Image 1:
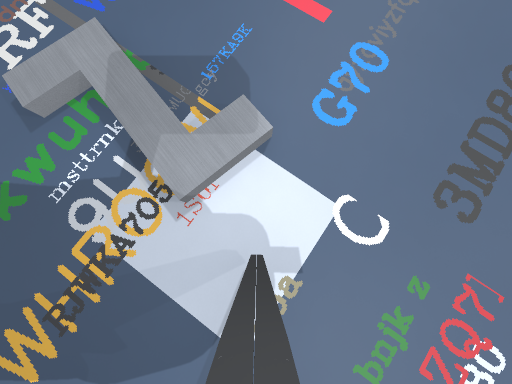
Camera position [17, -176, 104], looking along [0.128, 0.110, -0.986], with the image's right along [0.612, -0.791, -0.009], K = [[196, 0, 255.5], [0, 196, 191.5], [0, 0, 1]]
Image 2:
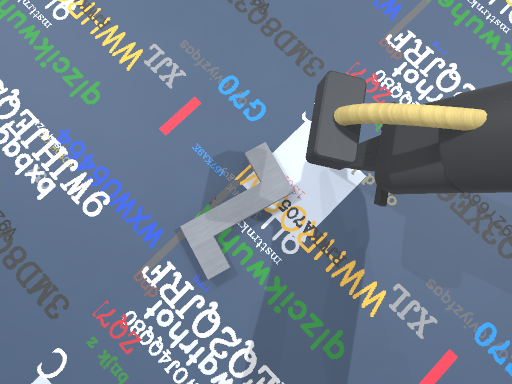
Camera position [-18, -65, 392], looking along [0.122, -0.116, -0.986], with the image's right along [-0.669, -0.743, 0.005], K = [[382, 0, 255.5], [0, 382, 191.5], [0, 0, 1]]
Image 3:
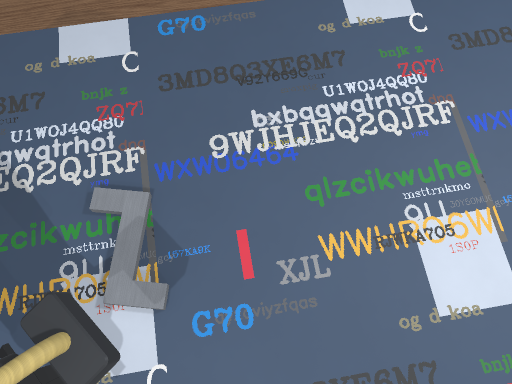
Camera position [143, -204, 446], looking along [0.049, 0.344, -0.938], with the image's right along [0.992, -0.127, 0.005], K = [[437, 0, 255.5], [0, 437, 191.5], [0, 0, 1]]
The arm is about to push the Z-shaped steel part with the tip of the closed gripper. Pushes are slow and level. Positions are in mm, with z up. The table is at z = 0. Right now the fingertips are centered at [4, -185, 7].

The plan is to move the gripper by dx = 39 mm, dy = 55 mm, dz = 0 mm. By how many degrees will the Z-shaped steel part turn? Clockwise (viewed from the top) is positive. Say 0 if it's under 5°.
-9
